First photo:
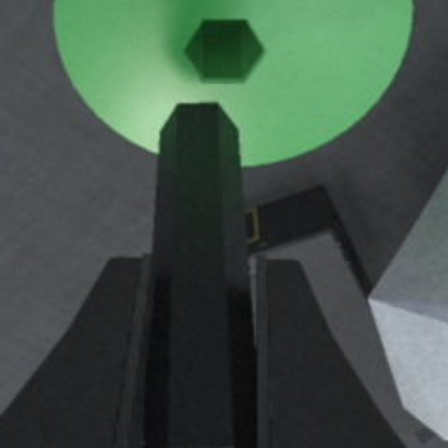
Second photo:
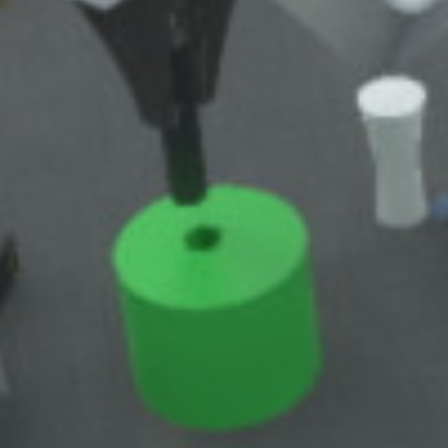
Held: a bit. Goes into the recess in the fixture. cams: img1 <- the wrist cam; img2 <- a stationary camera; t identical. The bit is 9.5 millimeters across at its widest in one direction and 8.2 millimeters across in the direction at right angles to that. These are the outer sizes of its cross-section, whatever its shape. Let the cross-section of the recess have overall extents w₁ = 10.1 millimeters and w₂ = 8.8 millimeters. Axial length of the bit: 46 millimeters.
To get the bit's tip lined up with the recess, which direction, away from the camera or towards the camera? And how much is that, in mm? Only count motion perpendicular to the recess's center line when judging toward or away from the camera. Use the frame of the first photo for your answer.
towards, 6.2 mm
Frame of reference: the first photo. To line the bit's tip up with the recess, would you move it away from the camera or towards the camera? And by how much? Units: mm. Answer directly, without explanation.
towards, 6.2 mm
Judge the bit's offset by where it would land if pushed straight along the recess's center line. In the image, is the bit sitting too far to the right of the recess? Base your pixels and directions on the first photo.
No
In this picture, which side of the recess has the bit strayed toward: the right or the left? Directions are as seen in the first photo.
It has strayed toward the left.
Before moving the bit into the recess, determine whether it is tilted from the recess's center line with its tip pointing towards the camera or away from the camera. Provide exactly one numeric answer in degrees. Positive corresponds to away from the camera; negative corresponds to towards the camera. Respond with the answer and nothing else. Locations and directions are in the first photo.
1
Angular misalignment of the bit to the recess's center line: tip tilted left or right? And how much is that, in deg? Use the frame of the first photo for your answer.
0°
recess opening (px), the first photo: [224, 52]
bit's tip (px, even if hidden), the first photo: [199, 127]
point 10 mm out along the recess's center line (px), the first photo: [226, 99]
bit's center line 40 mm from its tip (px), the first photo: [202, 419]
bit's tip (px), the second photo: [188, 197]
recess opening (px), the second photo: [203, 237]
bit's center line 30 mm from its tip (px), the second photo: [175, 92]
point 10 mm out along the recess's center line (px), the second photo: [198, 203]
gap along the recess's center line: 7.1 mm
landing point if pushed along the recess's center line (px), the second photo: [192, 221]
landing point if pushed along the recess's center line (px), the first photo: [198, 93]
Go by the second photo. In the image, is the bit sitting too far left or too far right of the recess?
Left
